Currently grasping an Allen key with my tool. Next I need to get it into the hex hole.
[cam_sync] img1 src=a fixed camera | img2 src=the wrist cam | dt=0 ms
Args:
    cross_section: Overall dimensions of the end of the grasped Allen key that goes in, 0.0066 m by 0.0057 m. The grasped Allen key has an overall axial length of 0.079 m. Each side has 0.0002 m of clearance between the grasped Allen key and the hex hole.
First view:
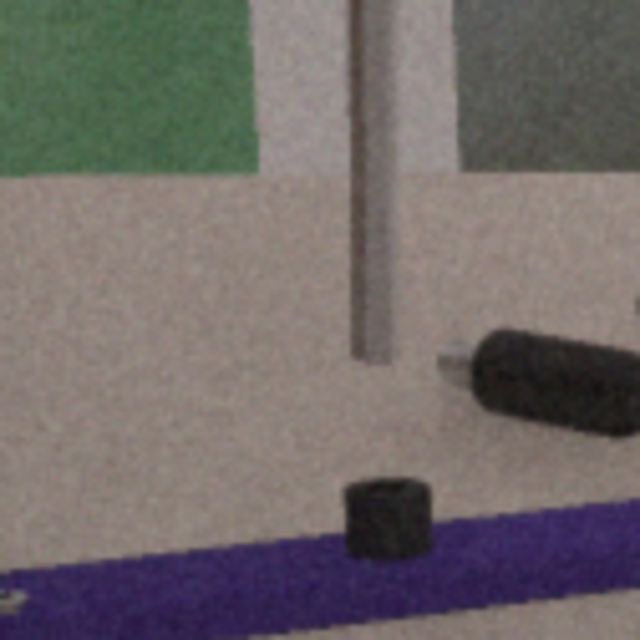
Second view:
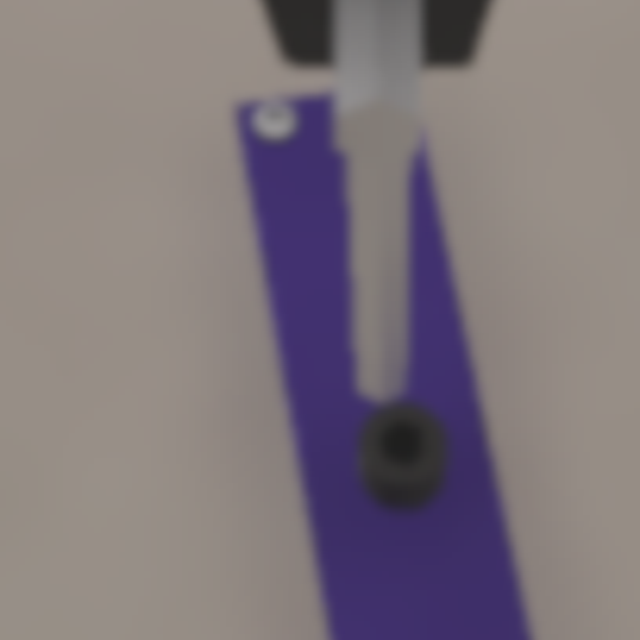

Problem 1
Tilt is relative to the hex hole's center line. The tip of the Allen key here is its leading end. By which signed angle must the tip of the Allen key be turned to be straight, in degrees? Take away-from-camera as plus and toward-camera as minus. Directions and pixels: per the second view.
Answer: +3°

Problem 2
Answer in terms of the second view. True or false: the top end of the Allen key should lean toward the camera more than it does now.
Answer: True

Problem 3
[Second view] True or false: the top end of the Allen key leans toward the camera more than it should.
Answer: False

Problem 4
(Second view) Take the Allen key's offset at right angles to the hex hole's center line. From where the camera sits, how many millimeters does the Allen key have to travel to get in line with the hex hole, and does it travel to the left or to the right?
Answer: 2.7 mm, to the right

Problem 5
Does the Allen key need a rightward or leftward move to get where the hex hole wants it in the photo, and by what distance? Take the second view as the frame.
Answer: Rightward, 2.7 mm
